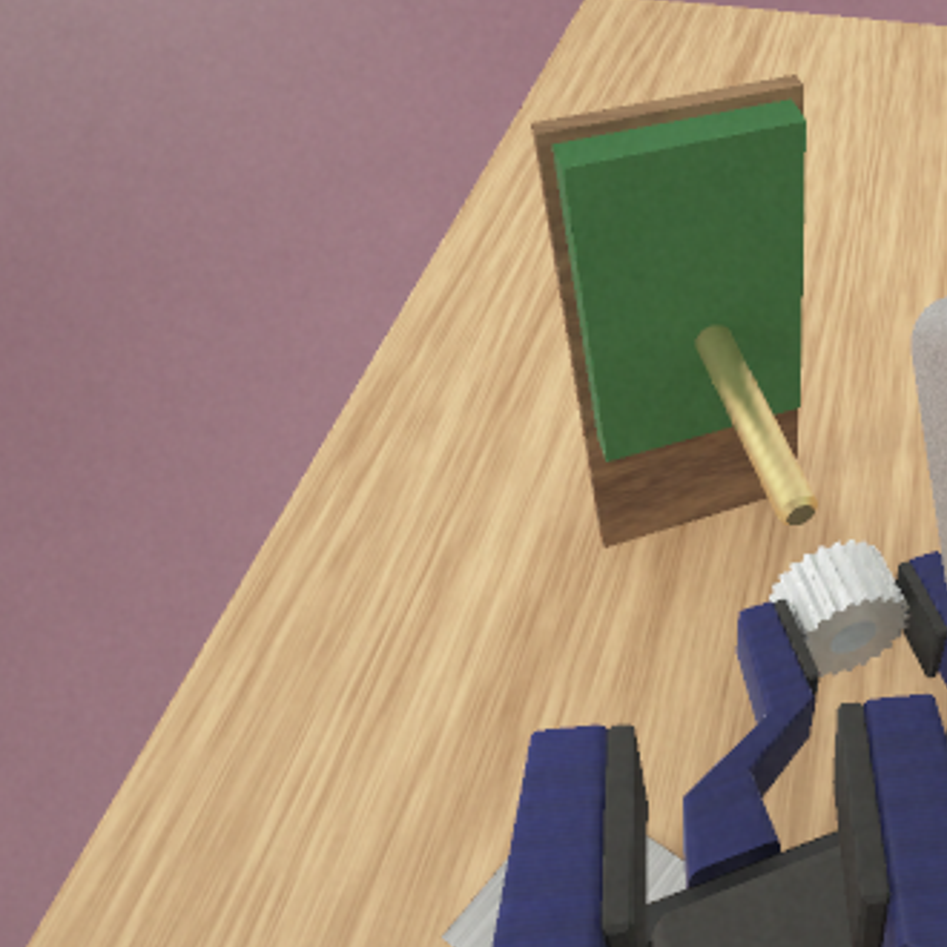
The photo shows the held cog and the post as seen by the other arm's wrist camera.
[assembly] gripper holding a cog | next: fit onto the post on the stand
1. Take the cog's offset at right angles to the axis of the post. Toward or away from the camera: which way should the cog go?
Toward the camera
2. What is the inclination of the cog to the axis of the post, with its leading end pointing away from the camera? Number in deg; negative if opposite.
0.0
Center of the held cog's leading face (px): x=826, y=581
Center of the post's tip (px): x=800, y=515
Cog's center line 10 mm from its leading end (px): x=846, y=621
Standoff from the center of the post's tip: 14 mm
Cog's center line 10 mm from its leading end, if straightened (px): x=846, y=621
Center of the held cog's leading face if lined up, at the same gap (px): x=826, y=567
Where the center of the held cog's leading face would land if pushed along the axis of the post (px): x=800, y=528
